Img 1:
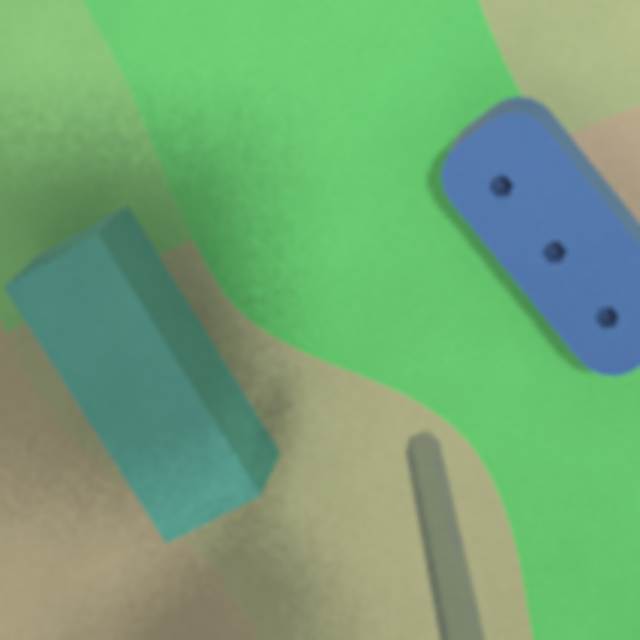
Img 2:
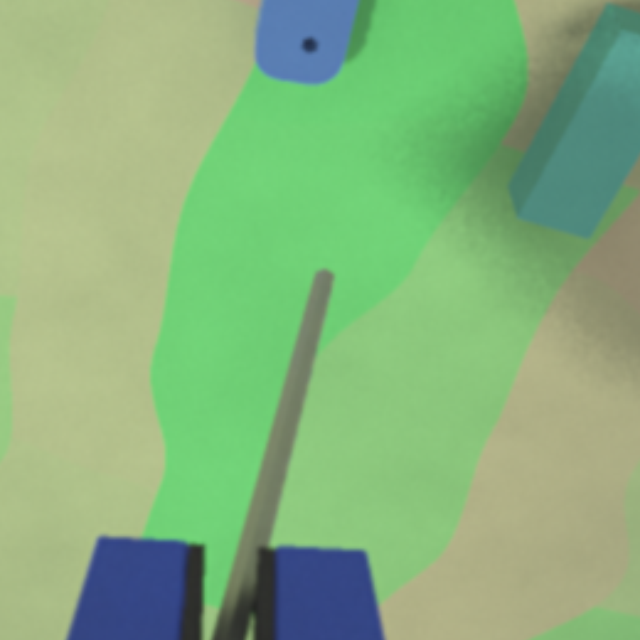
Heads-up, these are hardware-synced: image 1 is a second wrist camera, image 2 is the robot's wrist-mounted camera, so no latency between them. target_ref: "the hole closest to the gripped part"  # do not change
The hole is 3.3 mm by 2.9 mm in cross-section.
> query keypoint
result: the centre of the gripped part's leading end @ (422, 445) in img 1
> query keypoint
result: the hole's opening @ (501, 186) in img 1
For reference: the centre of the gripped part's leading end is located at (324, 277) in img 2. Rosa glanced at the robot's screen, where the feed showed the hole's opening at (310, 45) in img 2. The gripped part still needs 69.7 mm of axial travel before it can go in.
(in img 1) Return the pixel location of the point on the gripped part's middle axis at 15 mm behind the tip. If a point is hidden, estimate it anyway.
(442, 542)
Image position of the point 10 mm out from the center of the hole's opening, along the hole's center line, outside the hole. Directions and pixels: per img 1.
(493, 212)
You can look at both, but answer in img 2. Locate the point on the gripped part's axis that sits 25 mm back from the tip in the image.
(300, 369)
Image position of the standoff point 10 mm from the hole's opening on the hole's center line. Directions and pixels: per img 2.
(311, 70)
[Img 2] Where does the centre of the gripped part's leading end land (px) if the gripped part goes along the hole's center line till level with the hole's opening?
(309, 45)
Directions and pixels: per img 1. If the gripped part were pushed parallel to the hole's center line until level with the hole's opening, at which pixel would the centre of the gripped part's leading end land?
(501, 186)
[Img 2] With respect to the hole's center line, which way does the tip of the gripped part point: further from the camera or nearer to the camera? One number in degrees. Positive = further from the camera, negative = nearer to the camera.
+12
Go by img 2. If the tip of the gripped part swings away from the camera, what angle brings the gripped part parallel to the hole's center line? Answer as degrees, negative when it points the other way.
-12
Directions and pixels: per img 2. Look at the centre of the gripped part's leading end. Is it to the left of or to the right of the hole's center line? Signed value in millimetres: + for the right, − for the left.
0
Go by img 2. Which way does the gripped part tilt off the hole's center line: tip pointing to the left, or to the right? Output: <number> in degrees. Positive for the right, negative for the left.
+8
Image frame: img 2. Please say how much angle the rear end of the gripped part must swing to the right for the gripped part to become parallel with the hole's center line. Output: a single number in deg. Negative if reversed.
+8
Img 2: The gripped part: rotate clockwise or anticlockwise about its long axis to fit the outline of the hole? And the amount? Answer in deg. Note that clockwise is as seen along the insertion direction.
Unclear from this view: somewhere between 16° clockwise and 16° anticlockwise. I'd look again from closer, or from another side.
